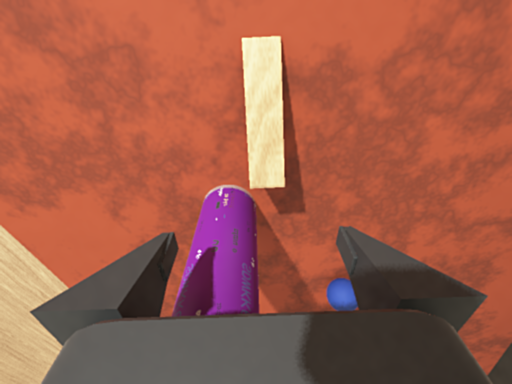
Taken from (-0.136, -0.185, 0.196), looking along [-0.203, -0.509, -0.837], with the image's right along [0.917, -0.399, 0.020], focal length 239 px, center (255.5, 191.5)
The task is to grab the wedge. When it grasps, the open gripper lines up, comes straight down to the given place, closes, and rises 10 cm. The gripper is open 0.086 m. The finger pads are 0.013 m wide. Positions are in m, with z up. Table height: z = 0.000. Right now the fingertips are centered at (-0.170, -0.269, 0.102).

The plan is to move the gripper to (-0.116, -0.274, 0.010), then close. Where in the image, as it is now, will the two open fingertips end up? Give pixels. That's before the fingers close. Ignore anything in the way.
(264, 144) and (368, 140)

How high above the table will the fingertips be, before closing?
0.010 m

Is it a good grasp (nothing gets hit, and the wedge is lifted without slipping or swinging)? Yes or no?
No

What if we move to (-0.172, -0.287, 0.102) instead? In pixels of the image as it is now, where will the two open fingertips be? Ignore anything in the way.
(190, 261) and (340, 256)

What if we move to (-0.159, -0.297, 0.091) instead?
(220, 251) and (357, 246)

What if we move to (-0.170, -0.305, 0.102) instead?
(210, 278) and (350, 273)

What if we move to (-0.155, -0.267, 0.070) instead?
(207, 194) and (343, 189)
